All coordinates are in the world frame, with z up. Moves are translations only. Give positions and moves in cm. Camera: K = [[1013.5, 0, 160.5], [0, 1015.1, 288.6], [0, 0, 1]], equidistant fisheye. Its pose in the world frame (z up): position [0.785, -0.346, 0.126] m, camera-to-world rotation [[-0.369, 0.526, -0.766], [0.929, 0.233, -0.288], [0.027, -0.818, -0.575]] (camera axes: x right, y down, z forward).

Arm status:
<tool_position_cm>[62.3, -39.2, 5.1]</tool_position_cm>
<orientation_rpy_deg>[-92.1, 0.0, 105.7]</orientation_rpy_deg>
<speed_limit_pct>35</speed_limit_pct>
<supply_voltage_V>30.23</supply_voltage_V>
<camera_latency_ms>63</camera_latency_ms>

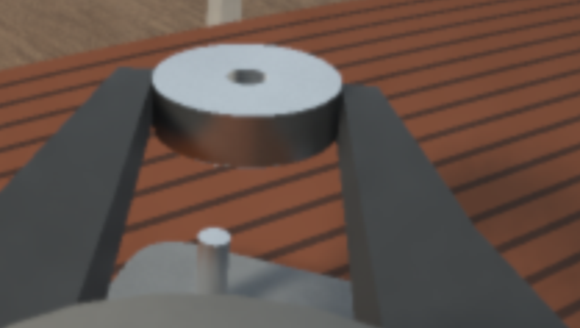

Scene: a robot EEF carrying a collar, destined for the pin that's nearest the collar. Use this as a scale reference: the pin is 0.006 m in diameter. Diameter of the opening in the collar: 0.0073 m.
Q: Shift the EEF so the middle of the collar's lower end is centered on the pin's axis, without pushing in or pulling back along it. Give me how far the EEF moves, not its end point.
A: [0.5, -0.3, 0.0]
